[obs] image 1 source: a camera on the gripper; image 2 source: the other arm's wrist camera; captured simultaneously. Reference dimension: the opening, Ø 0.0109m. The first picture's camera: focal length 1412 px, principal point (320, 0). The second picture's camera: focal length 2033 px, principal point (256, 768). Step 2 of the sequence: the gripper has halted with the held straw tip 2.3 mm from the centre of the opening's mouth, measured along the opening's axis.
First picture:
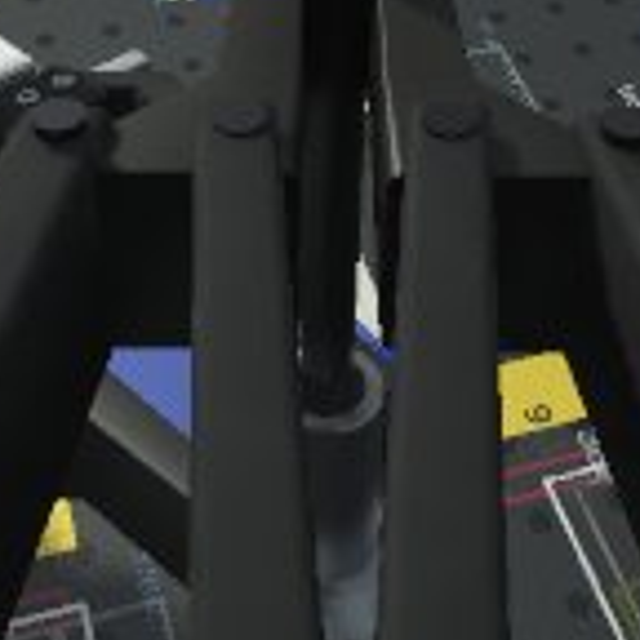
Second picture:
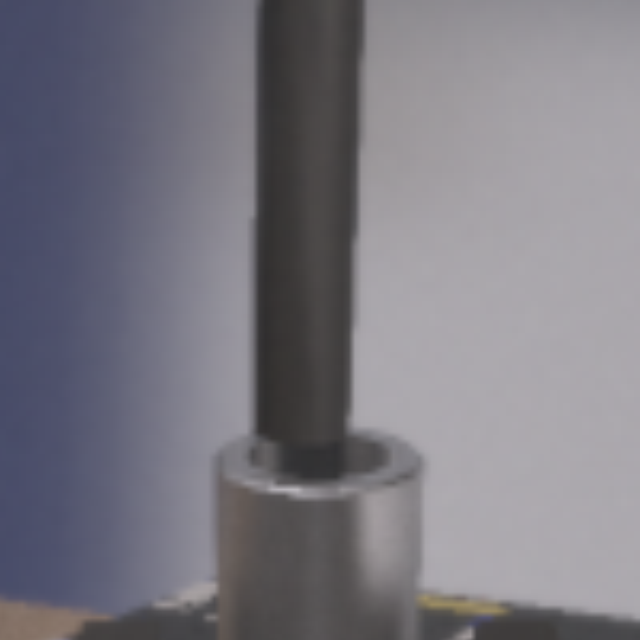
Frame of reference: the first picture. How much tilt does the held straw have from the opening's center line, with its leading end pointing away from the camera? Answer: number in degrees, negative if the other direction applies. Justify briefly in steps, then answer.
If it were straight, the held straw would be seen about 43° from end-on
It's seen about 41° from end-on
Its back end leans 43 - 41 = 2° closer to the camera, so its leading end points farther from the camera
Answer: 2
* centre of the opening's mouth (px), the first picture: (325, 384)
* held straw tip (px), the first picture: (326, 360)
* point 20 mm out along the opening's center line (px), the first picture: (327, 271)
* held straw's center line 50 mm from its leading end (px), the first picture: (337, 57)
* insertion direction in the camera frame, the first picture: [-0.01, 0.84, 0.54]
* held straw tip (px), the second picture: (300, 431)
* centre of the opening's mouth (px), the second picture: (319, 455)
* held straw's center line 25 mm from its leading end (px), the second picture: (309, 72)
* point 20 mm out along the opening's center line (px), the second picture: (321, 180)
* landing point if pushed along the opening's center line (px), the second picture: (300, 461)
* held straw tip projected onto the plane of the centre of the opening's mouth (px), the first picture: (326, 372)
